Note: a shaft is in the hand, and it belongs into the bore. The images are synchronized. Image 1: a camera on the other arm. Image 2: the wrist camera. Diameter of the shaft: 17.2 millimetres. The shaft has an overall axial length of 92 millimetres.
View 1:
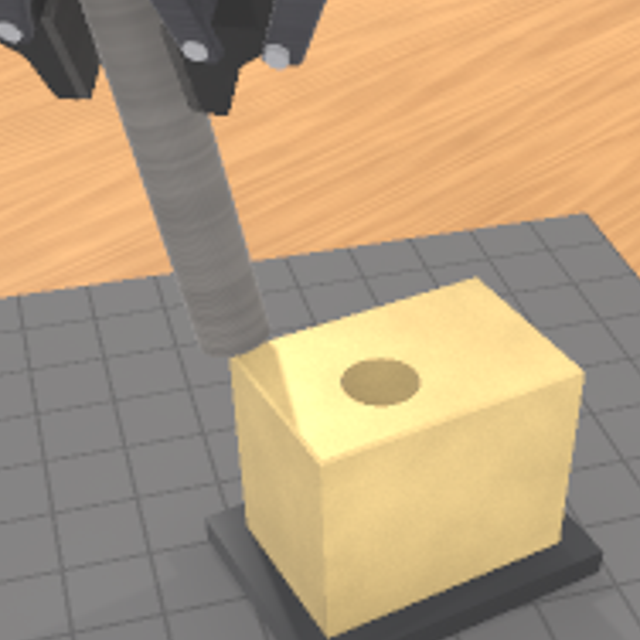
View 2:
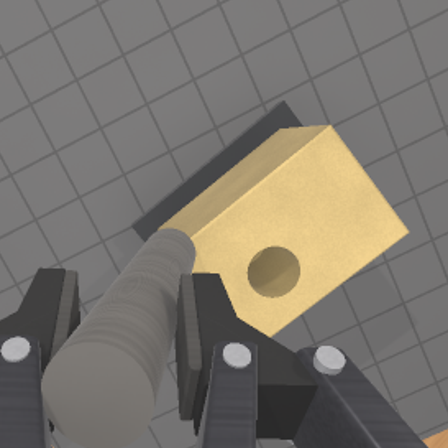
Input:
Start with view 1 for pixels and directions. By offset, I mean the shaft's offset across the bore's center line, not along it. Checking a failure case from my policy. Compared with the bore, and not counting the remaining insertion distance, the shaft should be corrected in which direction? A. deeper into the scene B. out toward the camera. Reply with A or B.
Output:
B

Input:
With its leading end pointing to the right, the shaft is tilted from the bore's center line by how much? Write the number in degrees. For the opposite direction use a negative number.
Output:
+11

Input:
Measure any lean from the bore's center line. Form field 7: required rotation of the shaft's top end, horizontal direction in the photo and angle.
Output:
Right, 11°

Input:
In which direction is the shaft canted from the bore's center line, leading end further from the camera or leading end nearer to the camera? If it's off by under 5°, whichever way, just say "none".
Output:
none

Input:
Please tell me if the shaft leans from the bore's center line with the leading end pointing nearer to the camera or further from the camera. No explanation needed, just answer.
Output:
Nearer
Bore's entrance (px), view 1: (380, 381)
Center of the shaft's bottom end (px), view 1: (234, 336)
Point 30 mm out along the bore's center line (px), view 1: (381, 264)
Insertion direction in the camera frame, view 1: [-0.02, 0.69, 0.72]
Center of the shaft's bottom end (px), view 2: (169, 253)
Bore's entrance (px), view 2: (273, 272)
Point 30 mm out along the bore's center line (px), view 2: (304, 300)
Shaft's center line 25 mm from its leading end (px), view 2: (159, 273)
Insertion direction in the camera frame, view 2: [0.00, -0.19, 0.98]
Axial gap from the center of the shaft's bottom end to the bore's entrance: 2.7 mm
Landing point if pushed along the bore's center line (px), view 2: (169, 251)
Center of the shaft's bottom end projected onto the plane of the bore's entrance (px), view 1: (235, 346)
